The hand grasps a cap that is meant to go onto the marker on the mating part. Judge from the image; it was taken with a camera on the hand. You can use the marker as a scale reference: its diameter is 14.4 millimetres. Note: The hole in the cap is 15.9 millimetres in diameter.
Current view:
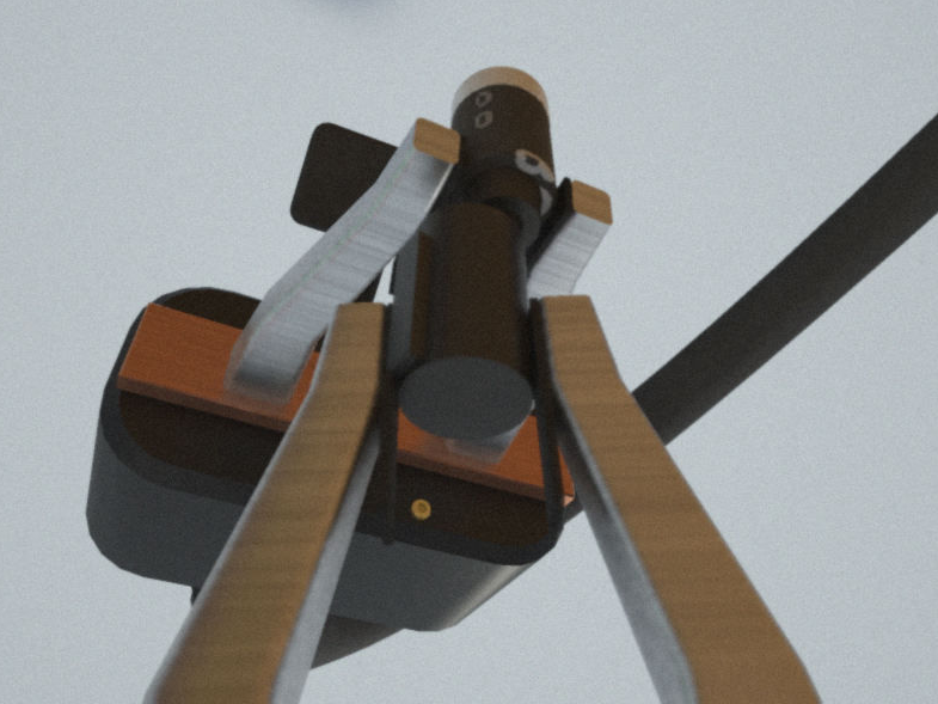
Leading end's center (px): (468, 247)
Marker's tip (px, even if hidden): (503, 245)
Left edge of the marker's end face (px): (491, 245)
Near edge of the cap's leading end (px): (467, 201)
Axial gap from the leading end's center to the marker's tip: 0.4 mm
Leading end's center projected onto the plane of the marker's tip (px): (468, 245)
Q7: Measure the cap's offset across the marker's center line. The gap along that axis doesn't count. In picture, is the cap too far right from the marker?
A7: No
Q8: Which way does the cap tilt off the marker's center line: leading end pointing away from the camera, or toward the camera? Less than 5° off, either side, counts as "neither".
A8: neither
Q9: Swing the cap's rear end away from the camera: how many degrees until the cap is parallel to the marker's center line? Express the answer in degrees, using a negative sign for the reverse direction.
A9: -2
